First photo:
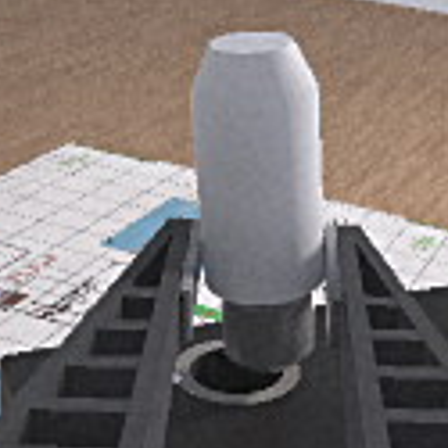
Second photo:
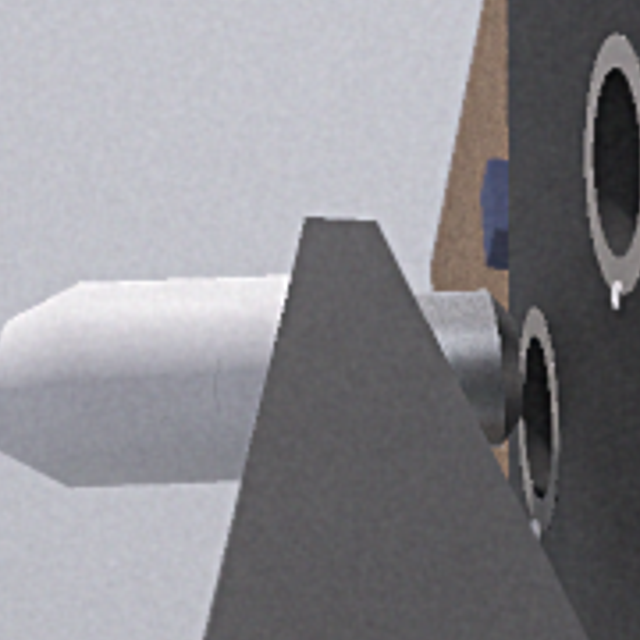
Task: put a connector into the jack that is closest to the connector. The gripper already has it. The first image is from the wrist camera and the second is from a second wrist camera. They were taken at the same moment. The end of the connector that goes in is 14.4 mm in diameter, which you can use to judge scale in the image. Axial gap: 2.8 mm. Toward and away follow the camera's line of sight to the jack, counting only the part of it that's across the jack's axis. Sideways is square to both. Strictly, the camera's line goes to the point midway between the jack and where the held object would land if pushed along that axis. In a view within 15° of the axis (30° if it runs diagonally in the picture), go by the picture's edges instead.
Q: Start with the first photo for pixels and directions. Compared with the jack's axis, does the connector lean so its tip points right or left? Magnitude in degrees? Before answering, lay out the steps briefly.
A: Tip at (269, 356)
50 mm back along its center line: (251, 51)
If it were straight, that would be at (282, 50)
The difference has a component of 30.6 px left
At about 6.96 px/mm, that's 30.6 / 6.96 = 4.4 mm
Its back end leans asin(4.4 / 50) = 5° that way, so its tip points right
Answer: 5° right
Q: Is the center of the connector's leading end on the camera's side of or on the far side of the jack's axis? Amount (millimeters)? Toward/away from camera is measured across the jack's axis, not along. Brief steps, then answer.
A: The first photo: tip at (269, 356), jack at (236, 369)
The second photo: tip at (513, 365), jack at (537, 415)
Let g be the gap along the axis, d the offset away from the first photo's camera, and s the offset to the right in the first photo
s ≈ 5.2 mm
In the first photo it looks 2.3 mm out along the axis: 0.86 g + 0.5 d - 0.01 s = 2.3
In the second photo it looks -4.4 mm across the axis (down is positive): -0.51 d - 0.86 s = -4.4
Solving: g = 2.8 mm, d = -0.1 mm
Answer: 0.1 mm to the camera's side
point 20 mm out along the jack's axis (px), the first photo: (239, 256)
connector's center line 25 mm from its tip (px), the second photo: (268, 375)
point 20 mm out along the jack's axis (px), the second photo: (341, 405)
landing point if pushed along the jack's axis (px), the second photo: (541, 367)
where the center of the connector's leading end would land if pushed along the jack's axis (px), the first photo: (268, 371)
